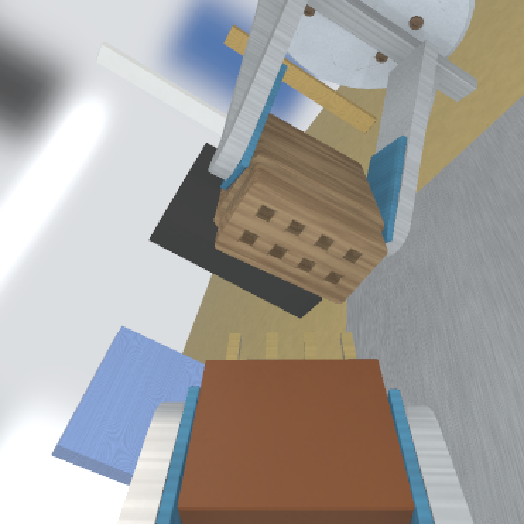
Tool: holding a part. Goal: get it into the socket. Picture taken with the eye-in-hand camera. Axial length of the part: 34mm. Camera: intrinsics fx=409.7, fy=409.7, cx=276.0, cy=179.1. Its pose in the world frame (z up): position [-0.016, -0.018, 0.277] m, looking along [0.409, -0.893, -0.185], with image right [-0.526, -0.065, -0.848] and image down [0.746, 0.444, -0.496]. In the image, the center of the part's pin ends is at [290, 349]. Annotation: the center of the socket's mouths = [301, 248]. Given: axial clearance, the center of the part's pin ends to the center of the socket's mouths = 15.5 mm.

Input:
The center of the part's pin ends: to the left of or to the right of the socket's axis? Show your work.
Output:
Leading end at [290, 349], socket at [301, 248]
Gap along the axis ≈ 15.5 mm
Pushed straight in, it lands at [289, 298]
Its miss has a component of 14.7 px to the left
Scale that way ≈ 4.07 px/mm
Offset = 14.7 / 4.07 = 3.6 mm
Answer: left

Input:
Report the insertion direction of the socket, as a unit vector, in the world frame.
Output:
[0.00, -1.00, 0.07]

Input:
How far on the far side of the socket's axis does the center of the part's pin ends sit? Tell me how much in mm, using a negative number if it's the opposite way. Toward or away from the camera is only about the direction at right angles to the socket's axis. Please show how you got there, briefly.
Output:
Leading end at [290, 349], socket at [301, 248]
Gap along the axis ≈ 15.5 mm
Pushed straight in, it lands at [289, 298]
Its miss has a component of 49.2 px further from the camera
Scale that way ≈ 3.12 px/mm
Offset = 49.2 / 3.12 = 15.8 mm
Answer: 15.8

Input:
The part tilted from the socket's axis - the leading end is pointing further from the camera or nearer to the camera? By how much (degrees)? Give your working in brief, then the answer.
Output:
If it were straight, the part would be seen about 51° from end-on
It's seen about 49° from end-on
Its tail end leans 51 - 49 = 2° nearer to the camera, so its leading end points further from the camera
Answer: further, 2 deg

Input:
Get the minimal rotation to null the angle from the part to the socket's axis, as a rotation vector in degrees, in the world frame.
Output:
[-1, 0, -1]

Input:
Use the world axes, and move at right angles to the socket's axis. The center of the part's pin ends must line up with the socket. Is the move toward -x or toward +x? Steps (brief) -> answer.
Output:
Move to the right ≈ 3.6 mm, along [-0.58, -0.06, -0.82]
Move further from the camera ≈ -15.8 mm, along [0.82, -0.04, -0.57]
x: 3.6 × -0.58 + -15.8 × 0.82 = -15.0 mm
Answer: -x

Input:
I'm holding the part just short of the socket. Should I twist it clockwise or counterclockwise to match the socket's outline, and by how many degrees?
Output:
Clockwise, 32 degrees.

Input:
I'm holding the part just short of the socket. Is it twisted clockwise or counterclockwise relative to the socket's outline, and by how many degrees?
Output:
Counterclockwise, 32 degrees.

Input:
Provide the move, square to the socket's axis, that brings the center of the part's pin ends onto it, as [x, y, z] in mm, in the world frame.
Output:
[-15.0, 0.4, 6.1]

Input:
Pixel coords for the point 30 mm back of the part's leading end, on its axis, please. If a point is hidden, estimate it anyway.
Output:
[294, 506]

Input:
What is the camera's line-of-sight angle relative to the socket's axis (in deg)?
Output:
38 deg

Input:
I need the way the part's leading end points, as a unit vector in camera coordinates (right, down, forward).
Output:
[0.01, -0.45, 0.89]

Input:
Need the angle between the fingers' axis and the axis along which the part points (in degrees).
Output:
1 deg

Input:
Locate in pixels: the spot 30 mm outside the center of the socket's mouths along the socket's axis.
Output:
[309, 357]
